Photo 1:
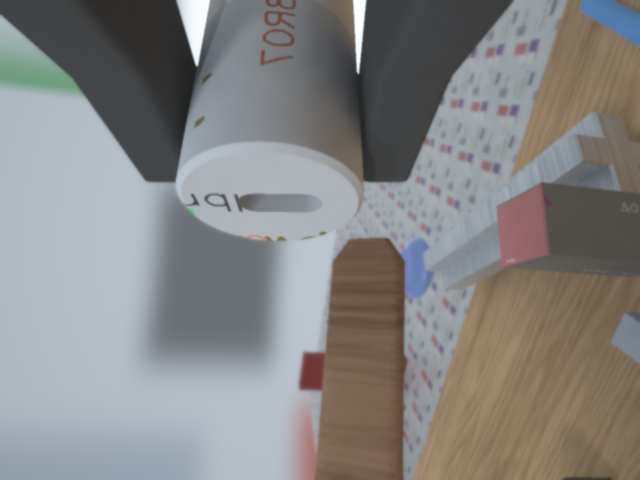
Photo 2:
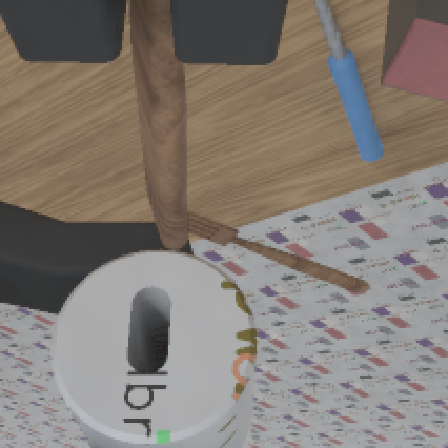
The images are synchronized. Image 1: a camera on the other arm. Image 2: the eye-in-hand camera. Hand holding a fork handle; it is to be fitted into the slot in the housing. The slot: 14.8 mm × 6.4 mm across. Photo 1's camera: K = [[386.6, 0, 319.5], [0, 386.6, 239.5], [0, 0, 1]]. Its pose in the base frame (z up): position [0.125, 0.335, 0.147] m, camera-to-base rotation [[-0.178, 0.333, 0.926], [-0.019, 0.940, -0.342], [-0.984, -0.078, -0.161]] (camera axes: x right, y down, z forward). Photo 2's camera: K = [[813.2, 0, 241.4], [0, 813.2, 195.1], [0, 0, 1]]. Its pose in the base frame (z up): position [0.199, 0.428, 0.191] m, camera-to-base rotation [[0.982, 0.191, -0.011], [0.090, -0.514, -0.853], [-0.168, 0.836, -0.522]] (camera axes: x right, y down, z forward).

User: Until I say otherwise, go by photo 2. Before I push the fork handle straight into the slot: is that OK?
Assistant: No. Tilt the fork handle's back end 5.4° away from the camera, pivoting on its leading end. Roll it 19.1° clockwise, as seen from its back end. Move the fork handle 5.6 mm left and 14.8 mm toward the camera. Then push it straight in.
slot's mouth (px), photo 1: (280, 203)
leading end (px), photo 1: (369, 240)
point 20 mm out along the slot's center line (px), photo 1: (274, 316)
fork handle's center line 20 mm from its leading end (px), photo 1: (363, 358)
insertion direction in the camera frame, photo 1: [0.00, -0.91, 0.41]
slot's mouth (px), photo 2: (149, 328)
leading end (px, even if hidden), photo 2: (167, 225)
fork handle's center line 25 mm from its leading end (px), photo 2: (162, 147)
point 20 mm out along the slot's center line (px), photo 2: (137, 272)
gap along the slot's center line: 5.9 mm
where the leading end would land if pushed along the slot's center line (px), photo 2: (170, 242)
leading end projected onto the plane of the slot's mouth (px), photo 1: (367, 211)
